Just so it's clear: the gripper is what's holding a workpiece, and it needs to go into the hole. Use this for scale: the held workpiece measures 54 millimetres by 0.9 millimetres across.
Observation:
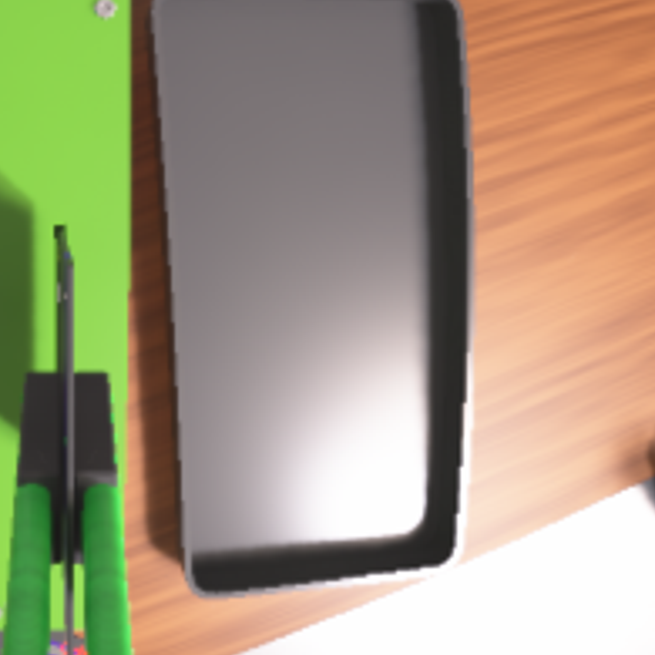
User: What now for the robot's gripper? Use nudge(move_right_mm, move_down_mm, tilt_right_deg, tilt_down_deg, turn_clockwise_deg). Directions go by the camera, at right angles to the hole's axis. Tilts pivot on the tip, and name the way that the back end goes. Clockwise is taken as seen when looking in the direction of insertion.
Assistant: nudge(-0.2, -0.2, 0, 0, 0)
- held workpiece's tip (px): (61, 356)
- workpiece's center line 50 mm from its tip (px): (65, 414)
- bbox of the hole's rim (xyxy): [54, 225, 64, 463]
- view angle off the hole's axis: 11 deg
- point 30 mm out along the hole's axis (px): (61, 376)
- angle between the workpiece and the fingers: 17 deg
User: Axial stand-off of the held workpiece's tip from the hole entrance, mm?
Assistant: Hard to tell from nearly end-on: roughly 5 to 26 mm. A side view would help.
